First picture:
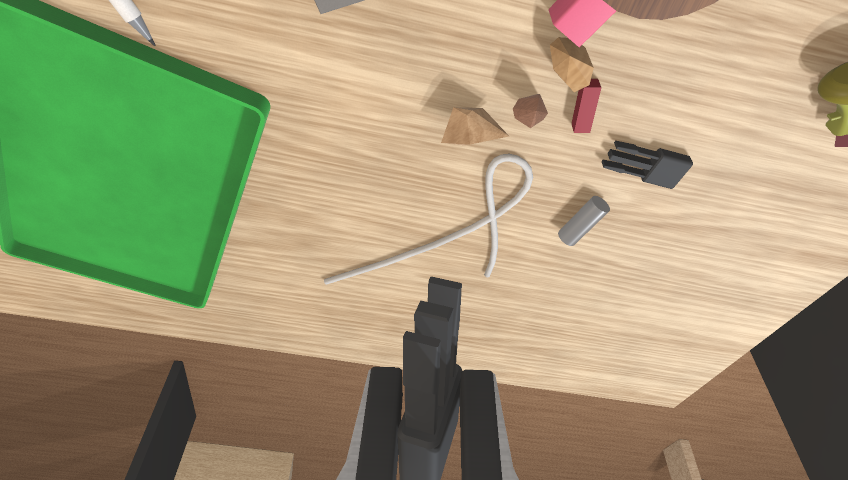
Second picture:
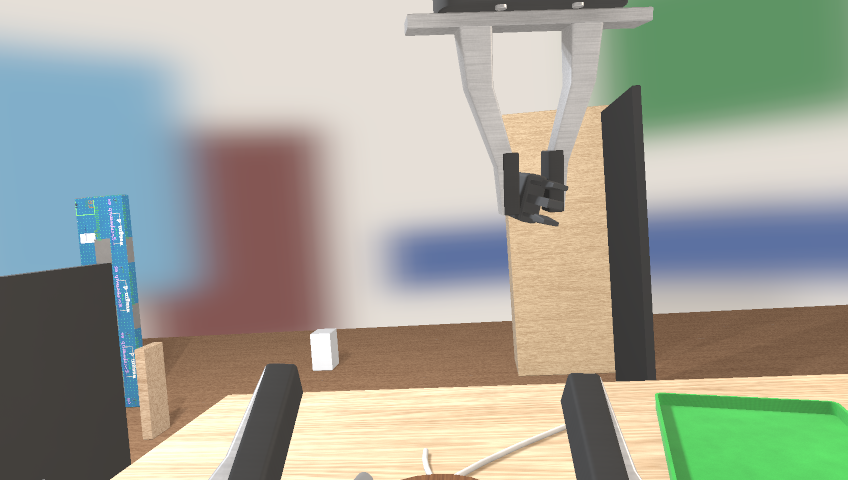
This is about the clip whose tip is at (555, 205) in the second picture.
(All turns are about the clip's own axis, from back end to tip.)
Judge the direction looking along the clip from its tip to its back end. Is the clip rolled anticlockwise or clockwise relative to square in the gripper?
Clockwise
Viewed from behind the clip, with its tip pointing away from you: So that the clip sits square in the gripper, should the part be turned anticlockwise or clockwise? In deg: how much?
15.9 deg clockwise
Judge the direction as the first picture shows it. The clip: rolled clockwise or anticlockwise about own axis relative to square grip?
Clockwise
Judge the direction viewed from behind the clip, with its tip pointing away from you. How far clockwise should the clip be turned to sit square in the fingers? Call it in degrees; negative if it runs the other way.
15.9
